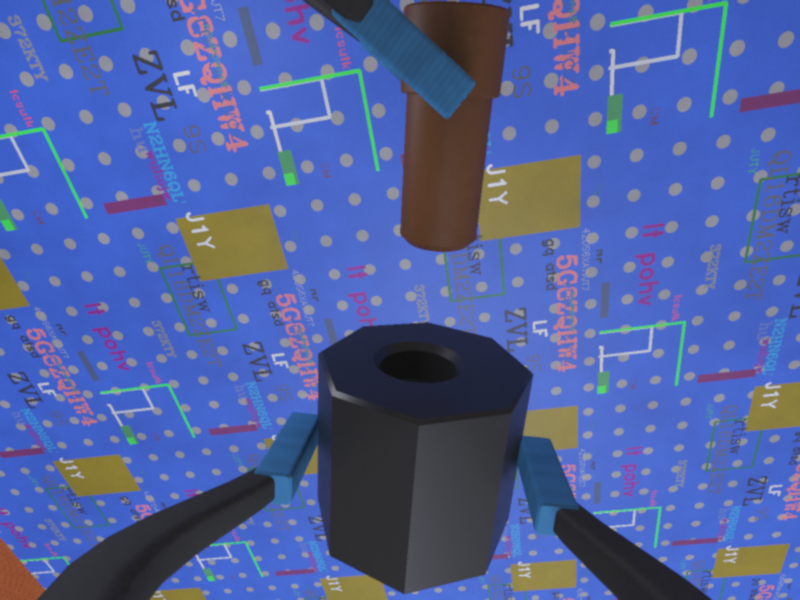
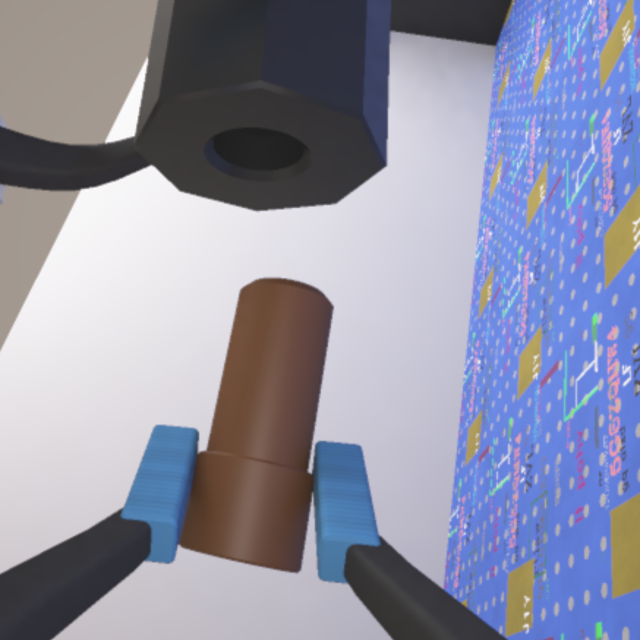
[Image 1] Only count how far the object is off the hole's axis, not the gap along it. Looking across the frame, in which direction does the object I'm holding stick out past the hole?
To the right.
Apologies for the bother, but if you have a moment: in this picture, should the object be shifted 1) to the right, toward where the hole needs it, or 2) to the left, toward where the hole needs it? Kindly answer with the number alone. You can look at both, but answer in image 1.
2
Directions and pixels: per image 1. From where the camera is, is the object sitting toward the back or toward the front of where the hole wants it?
back
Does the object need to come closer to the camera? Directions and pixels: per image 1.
Yes.
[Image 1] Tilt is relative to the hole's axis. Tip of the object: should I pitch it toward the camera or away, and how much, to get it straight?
Toward, 6°
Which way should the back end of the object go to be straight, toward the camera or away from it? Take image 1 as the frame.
Away from the camera, by 6°.
